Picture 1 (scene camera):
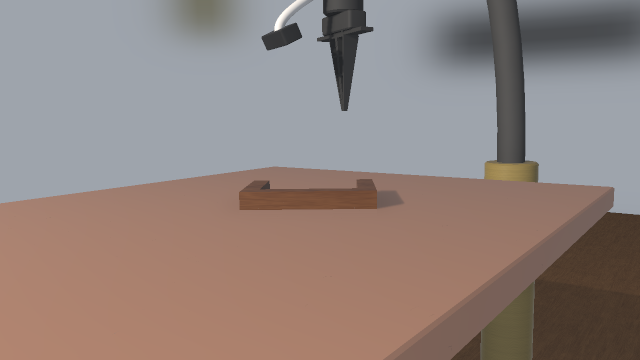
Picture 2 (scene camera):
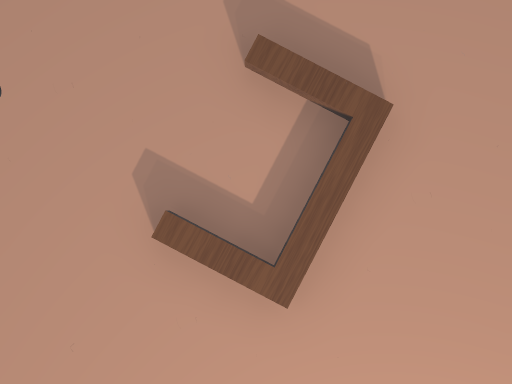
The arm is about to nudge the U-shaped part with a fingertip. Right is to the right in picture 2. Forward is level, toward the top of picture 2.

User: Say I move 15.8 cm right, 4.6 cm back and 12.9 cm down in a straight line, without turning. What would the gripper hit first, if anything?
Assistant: The table
